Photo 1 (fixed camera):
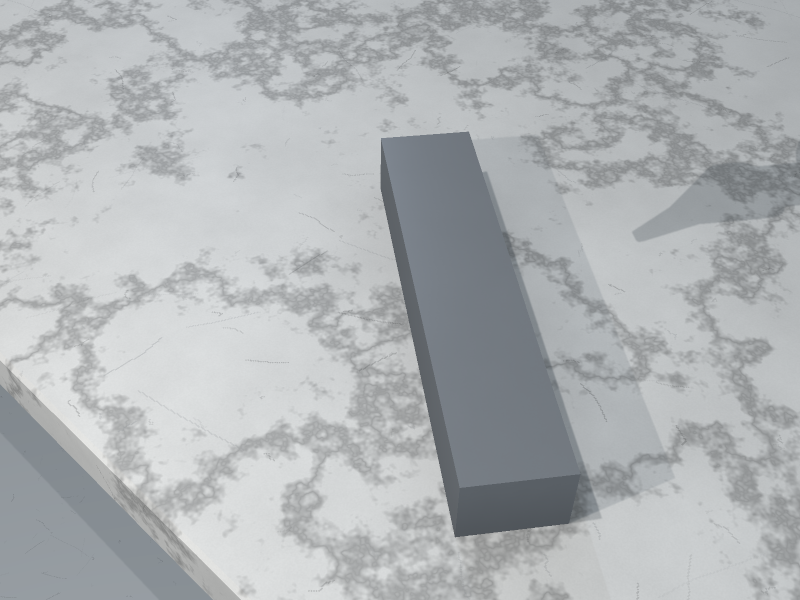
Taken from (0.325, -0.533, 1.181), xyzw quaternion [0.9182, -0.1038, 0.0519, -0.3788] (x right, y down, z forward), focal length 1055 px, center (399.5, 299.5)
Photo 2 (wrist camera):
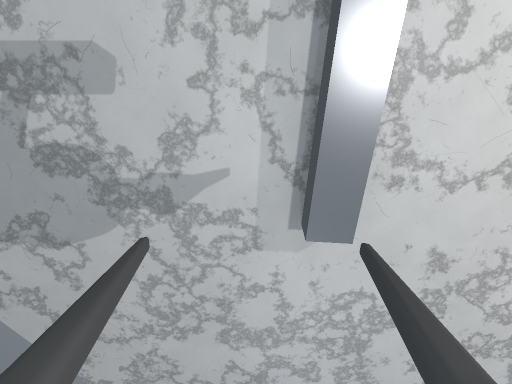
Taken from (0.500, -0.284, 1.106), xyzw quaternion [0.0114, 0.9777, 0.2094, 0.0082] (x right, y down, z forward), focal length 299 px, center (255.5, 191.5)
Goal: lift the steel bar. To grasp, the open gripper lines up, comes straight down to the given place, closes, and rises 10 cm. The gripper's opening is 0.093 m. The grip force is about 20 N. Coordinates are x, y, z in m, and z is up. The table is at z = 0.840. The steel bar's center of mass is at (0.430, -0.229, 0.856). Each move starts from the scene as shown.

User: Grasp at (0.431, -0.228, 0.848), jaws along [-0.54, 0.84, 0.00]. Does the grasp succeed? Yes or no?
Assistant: No

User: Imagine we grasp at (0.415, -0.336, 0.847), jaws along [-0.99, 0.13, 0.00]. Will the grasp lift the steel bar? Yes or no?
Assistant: No
